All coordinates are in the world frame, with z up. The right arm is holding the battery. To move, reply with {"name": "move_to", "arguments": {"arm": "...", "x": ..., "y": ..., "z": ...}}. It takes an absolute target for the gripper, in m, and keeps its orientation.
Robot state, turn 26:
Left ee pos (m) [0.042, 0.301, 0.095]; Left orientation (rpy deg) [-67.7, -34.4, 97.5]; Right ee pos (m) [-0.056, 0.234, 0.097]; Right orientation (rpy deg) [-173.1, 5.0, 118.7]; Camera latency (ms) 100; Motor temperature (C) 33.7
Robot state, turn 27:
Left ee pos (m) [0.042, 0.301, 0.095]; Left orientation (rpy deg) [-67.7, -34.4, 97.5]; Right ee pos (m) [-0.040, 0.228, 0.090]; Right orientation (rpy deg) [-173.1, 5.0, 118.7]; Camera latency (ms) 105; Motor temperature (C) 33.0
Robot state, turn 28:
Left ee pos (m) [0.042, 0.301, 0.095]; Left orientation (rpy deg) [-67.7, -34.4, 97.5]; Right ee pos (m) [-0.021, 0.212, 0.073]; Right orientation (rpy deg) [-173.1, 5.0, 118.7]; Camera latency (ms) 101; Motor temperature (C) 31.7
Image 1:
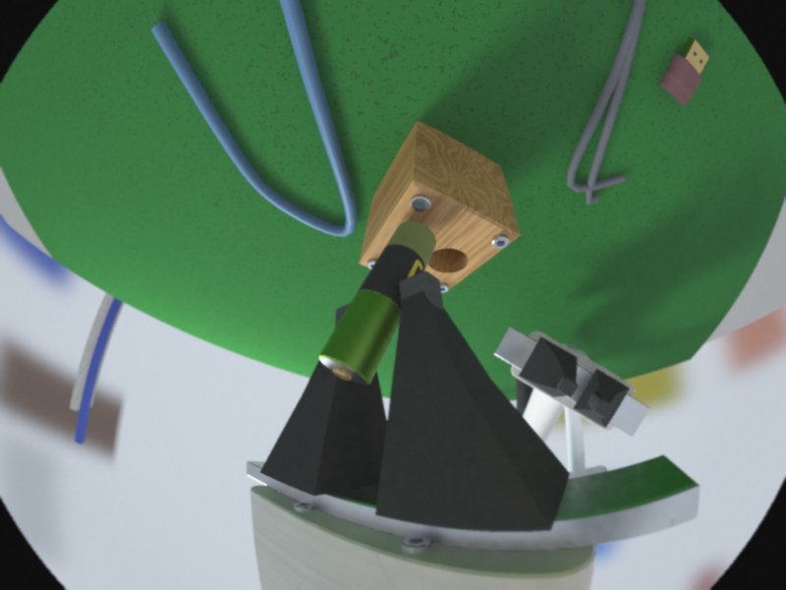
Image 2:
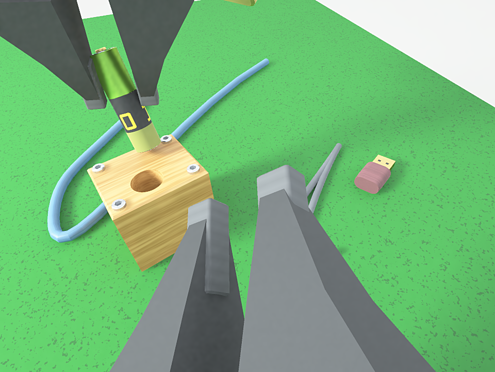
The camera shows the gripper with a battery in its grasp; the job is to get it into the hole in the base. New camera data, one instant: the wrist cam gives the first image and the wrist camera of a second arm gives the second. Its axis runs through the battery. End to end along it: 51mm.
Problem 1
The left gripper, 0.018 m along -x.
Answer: {"name": "move_to", "arguments": {"arm": "left", "x": 0.024, "y": 0.301, "z": 0.095}}
